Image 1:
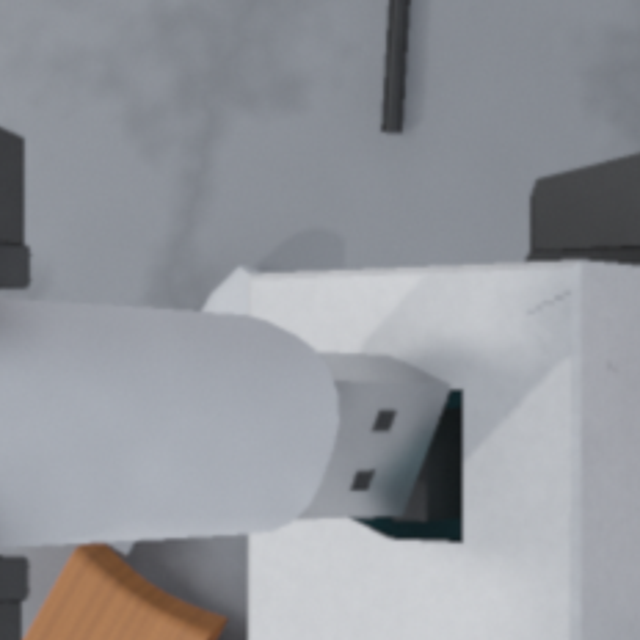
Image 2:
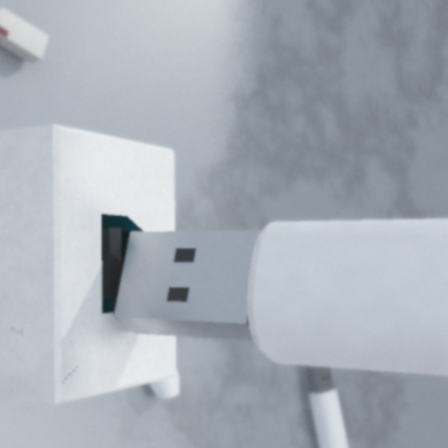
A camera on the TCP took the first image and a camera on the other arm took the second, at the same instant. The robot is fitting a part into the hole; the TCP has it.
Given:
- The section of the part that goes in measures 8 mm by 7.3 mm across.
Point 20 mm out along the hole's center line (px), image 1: [193, 474]

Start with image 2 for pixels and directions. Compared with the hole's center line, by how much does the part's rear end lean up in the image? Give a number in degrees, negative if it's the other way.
-1

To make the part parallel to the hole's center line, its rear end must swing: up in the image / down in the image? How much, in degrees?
Up, 1°
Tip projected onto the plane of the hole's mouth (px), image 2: [129, 288]
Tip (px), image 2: [137, 288]

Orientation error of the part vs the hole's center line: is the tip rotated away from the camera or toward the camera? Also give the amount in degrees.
Toward, 1°
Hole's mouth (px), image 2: [123, 263]

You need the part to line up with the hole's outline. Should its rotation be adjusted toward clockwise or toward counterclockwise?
It should be adjusted toward counterclockwise.

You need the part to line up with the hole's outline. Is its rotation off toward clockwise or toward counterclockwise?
It's off toward clockwise.
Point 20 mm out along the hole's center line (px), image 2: [357, 261]
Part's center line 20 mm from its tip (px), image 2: [373, 295]

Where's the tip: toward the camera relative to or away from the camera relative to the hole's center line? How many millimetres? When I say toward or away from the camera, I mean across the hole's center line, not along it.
Away, 1 mm

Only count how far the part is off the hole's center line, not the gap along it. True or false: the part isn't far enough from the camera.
False
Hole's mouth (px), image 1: [401, 464]
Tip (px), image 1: [378, 424]
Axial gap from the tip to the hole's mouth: 1 mm
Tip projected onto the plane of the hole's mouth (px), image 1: [385, 424]
